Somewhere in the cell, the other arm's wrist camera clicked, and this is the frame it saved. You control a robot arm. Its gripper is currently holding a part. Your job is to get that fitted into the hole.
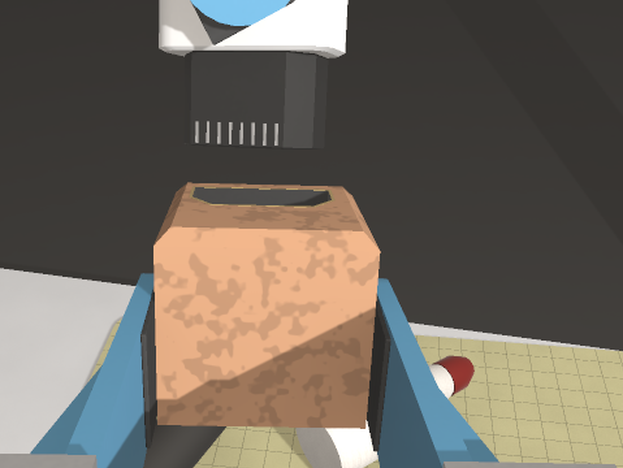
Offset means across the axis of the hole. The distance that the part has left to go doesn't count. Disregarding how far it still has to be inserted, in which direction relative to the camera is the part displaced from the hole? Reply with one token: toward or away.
away
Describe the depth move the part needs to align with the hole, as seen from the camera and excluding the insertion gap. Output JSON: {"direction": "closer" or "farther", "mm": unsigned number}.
{"direction": "closer", "mm": 3.1}
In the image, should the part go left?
No
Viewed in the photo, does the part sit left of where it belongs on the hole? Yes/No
Yes
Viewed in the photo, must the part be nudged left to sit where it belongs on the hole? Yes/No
No
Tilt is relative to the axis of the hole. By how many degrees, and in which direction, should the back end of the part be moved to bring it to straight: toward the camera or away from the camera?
9°, toward the camera
